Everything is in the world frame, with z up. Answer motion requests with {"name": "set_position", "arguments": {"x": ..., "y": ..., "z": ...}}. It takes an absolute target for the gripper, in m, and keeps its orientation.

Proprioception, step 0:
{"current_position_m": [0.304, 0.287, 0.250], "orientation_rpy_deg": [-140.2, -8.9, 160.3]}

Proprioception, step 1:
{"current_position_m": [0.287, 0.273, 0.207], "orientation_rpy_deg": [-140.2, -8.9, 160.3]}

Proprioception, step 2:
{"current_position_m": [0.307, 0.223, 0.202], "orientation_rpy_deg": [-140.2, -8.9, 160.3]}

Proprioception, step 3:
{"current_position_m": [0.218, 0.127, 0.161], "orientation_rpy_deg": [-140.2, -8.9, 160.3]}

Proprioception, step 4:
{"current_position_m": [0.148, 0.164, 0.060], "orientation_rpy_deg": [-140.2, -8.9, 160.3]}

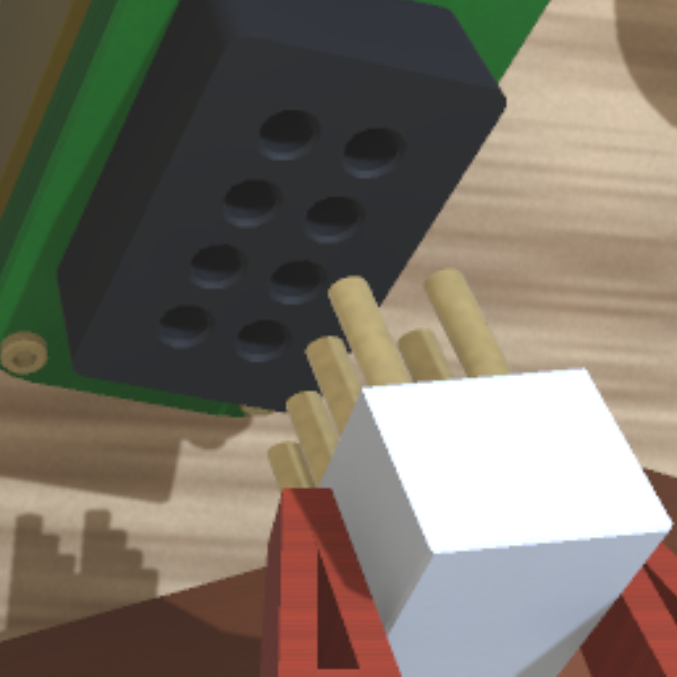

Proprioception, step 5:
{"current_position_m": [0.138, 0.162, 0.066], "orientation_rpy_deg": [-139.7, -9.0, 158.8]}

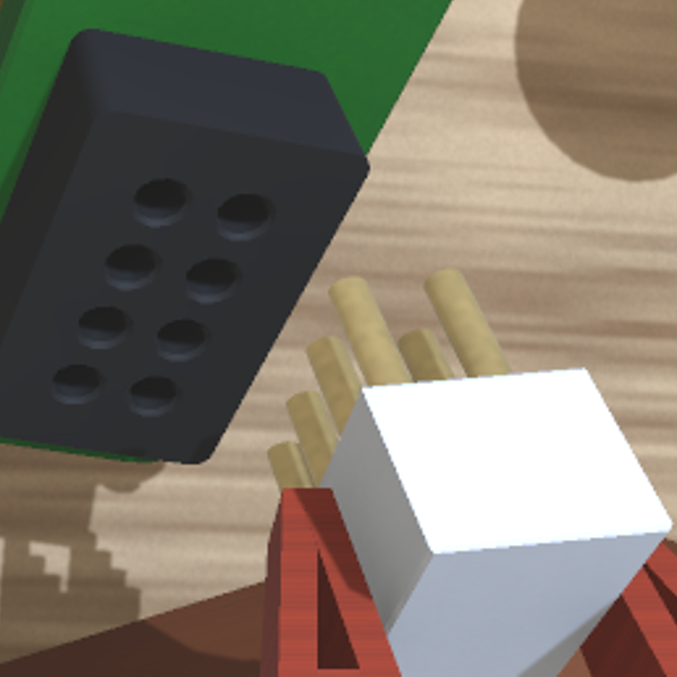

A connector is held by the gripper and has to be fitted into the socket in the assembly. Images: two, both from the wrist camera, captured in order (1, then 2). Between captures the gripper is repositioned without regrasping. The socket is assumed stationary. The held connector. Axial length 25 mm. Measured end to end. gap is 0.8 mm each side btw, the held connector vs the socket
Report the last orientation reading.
[-139.7, -9.0, 158.8]
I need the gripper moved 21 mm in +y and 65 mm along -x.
{"name": "set_position", "arguments": {"x": 0.073, "y": 0.183, "z": 0.066}}
